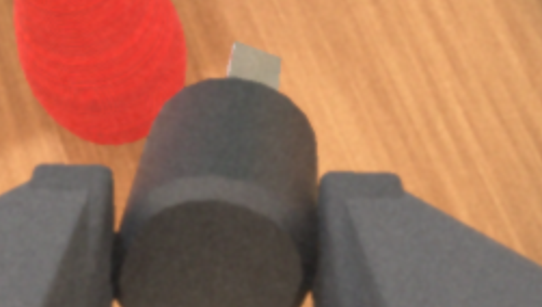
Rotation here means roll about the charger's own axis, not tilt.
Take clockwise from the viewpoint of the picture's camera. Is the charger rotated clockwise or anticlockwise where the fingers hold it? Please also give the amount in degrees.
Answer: clockwise, 18.6°
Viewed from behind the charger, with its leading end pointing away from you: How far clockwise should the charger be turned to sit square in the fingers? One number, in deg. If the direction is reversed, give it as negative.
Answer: -18.6
